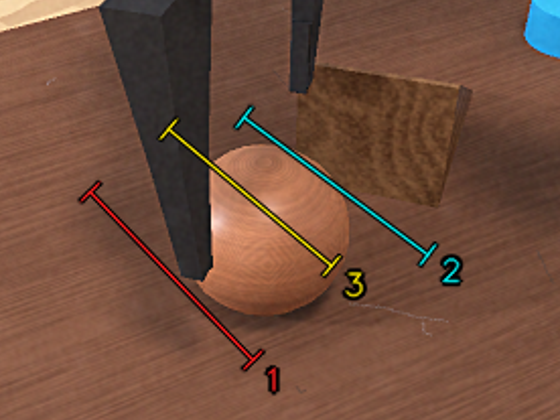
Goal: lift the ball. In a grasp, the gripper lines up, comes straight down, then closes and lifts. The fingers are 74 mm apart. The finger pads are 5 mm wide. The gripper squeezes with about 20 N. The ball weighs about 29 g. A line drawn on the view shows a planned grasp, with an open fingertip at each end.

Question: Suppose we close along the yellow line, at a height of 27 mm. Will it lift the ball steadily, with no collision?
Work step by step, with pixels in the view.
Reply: Open fingertips: (168, 129) and (331, 265)
Way in: clear.
The fingers overlap it by 19 mm from their tips.
Width at the pads: 43 mm
Once gripped, the pads press on it about 10° from head-on.
Weight: about 29 g
Center of mass: (263, 230), 2 mm horizontally from the middle of where it's gripped
The pads can hold that.
Answer: Yes
